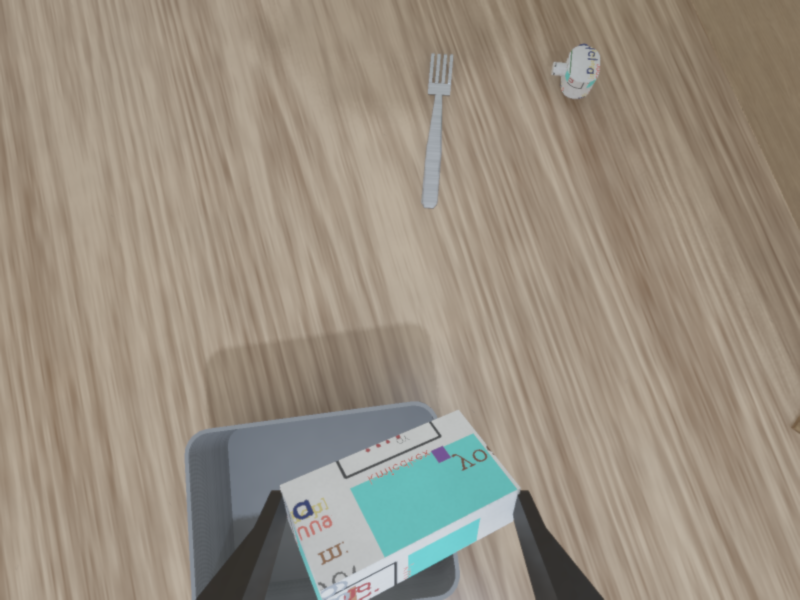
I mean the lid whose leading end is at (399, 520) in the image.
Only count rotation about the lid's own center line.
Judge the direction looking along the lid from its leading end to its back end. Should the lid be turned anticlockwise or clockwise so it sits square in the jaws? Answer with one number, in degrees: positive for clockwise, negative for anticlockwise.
-28

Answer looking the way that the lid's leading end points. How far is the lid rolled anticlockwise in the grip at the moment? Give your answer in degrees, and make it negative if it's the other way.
28

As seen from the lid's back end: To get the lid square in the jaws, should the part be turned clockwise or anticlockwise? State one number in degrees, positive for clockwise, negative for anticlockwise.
28

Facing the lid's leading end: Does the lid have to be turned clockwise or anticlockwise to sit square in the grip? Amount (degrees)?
anticlockwise, 28°
